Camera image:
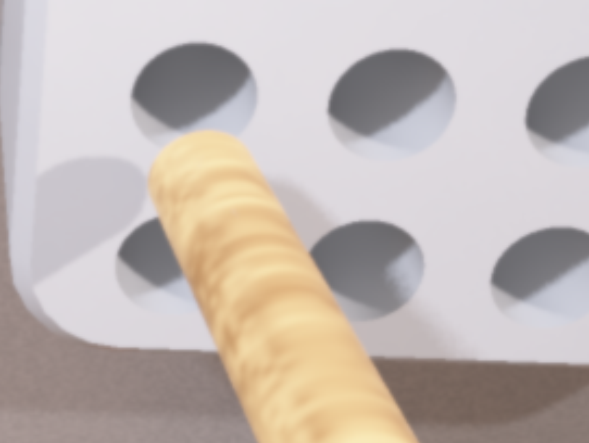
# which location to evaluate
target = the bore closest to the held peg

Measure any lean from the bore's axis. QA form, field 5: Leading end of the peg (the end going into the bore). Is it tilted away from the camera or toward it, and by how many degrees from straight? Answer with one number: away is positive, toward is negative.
-3°
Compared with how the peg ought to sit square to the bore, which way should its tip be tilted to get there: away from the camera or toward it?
Away from the camera
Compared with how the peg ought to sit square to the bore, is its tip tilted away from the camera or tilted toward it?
Toward it
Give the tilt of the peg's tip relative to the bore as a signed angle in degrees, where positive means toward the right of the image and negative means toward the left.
-6°
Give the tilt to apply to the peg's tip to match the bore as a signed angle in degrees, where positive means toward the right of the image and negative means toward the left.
+6°
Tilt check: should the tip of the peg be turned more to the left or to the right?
right
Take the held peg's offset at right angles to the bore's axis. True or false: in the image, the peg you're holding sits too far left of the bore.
True
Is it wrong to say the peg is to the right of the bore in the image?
Yes
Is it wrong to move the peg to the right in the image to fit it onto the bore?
No
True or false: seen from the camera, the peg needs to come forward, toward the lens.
True
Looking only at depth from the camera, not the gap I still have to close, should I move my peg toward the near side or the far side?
Toward the near side.
